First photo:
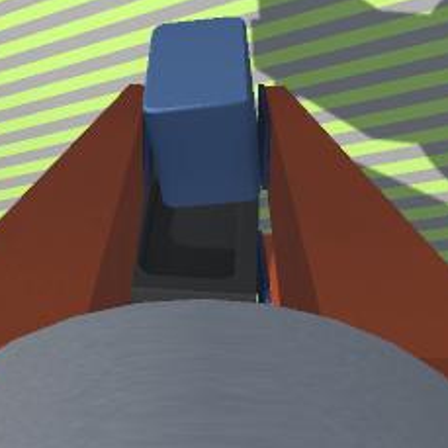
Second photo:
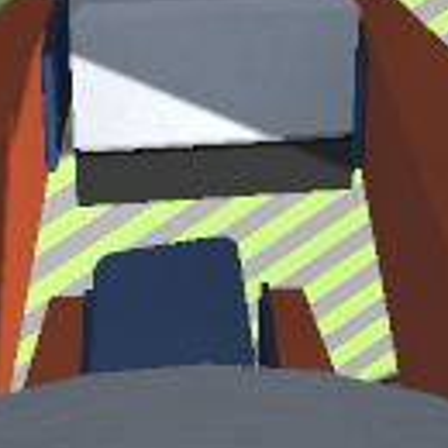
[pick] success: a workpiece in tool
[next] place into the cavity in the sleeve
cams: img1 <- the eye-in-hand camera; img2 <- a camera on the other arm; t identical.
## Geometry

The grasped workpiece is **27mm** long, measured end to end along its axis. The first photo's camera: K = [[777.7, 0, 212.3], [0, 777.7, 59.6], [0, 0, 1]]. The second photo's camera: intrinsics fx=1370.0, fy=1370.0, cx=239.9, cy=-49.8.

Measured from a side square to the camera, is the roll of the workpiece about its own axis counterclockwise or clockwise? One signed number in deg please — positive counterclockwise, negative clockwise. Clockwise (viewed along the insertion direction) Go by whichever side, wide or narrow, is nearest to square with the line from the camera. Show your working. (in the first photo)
Across its leading end, its midline runs from (169, 158) to (256, 150)
Square to the camera, that would run from (169, 161) to (255, 147)
So it's rolled about 6° clockwise
=> -6
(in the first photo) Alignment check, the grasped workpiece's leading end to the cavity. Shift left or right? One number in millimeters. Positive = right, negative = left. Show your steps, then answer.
Leading end at (212, 154), cavity at (193, 219)
Gap along the axis ≈ 26.6 mm
Pushed straight in, it lands at (211, 233)
Its miss has a component of 17.6 px right
Scale that way ≈ 3.95 px/mm
Offset = 17.6 / 3.95 = 4.5 mm
=> -4.5
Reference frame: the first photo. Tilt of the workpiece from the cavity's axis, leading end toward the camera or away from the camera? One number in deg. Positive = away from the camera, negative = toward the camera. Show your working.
If it were straight, the workpiece would be seen about 48° from end-on
It's seen about 50° from end-on
Its rear end leans 50 - 48 = 2° away from the camera, so its leading end points toward the camera
=> -2
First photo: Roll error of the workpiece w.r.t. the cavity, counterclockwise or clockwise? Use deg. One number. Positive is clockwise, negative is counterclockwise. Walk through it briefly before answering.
Across its leading end, its midline runs from (169, 158) to (256, 150)
Matched to the cavity, that would run from (169, 156) to (256, 151)
So it's rolled about 3° counterclockwise
=> -3
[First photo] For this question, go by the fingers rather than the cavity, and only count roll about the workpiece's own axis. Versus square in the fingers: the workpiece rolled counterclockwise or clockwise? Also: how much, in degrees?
0°
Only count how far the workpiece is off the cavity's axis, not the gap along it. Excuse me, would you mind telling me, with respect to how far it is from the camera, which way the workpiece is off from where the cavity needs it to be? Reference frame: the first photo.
Too near the camera
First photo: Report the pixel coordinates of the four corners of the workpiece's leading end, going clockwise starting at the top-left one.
(172, 115), (253, 107), (259, 200), (165, 208)
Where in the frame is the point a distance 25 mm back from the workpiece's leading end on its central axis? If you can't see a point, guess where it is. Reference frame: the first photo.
(198, 65)
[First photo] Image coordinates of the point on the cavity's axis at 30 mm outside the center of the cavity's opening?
(193, 128)
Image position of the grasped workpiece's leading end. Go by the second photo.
(167, 307)
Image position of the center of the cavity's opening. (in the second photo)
(197, 116)
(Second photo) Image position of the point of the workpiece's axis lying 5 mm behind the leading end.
(173, 337)
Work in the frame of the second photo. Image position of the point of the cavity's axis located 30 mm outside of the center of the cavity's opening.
(198, 307)
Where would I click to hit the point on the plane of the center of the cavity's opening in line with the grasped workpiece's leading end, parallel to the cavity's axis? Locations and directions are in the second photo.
(165, 134)
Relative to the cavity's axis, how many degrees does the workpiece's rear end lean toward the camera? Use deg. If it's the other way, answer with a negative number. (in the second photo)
-1
